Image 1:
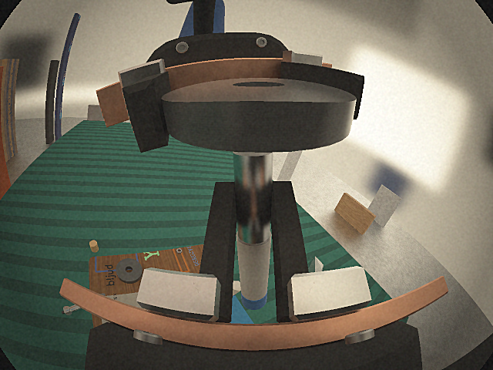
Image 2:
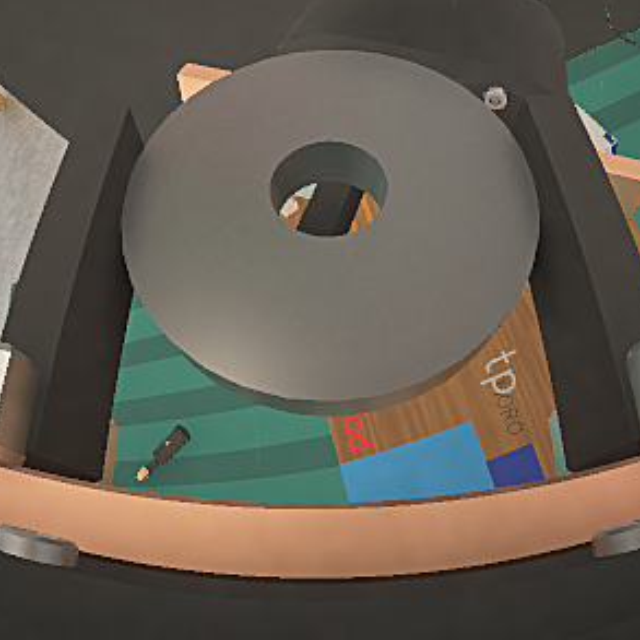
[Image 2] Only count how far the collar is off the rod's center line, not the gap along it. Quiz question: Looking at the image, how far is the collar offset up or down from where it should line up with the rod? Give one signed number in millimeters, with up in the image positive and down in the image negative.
+6 mm

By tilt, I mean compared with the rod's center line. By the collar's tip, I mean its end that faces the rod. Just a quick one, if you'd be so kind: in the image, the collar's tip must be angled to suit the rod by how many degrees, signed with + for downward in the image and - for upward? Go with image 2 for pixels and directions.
-13°

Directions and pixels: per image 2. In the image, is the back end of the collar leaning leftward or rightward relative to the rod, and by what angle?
Rightward, 4°

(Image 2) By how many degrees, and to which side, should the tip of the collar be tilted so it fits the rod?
4° to the right
